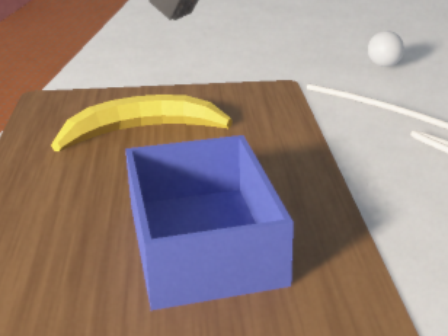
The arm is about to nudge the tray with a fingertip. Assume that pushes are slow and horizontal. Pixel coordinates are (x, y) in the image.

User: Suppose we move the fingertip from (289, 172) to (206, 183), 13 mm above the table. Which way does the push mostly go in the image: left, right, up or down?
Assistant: left

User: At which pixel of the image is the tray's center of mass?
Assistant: (202, 219)

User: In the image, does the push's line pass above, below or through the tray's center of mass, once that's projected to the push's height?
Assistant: Above it

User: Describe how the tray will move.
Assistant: It slides, and turns counterclockwise by about 25° (seen from above).
